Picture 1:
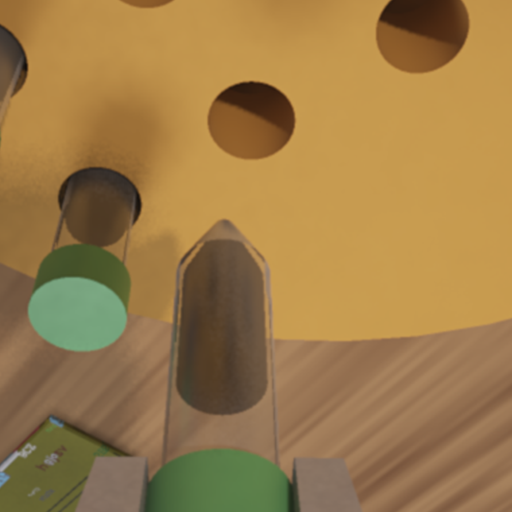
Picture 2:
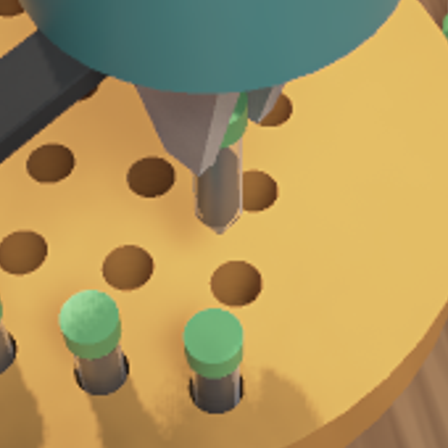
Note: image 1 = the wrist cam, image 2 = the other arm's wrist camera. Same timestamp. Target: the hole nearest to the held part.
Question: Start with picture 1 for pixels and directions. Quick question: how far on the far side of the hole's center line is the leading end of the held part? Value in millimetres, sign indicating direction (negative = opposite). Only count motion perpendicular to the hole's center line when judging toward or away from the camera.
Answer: -1.6

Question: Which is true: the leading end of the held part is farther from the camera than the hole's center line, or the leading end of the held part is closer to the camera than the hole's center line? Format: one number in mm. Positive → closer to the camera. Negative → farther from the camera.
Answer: 1.6

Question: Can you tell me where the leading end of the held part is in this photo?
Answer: (224, 228)

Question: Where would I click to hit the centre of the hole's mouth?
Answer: (251, 121)

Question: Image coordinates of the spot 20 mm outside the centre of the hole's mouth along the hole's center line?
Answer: (253, 183)

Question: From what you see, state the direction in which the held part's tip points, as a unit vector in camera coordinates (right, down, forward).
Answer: [-0.03, -0.64, 0.77]

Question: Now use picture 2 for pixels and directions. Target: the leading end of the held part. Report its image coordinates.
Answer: (219, 229)

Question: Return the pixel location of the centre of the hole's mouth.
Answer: (236, 283)

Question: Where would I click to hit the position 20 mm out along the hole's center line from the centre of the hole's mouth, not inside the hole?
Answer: (235, 248)

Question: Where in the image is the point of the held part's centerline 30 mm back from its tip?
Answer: (216, 166)

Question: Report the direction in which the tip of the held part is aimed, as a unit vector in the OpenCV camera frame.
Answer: [0.01, 0.62, 0.78]

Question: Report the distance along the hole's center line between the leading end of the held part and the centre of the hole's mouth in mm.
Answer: 34.3 mm

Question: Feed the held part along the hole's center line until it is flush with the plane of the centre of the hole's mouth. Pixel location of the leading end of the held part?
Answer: (222, 290)

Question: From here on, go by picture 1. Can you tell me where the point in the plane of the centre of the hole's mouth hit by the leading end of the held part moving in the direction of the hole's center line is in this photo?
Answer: (225, 113)
